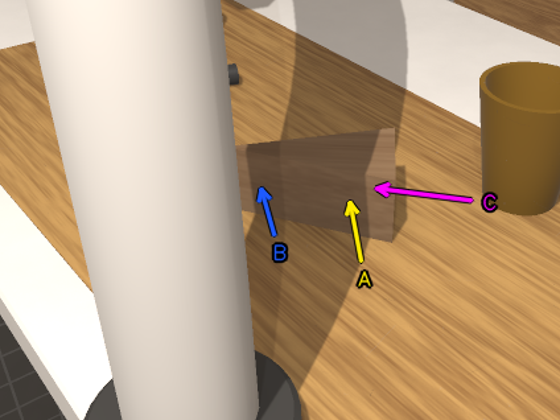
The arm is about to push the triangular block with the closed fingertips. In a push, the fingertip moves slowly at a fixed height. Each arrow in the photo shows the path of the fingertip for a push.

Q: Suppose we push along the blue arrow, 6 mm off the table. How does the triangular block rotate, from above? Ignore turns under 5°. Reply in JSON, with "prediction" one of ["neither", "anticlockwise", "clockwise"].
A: {"prediction": "clockwise"}
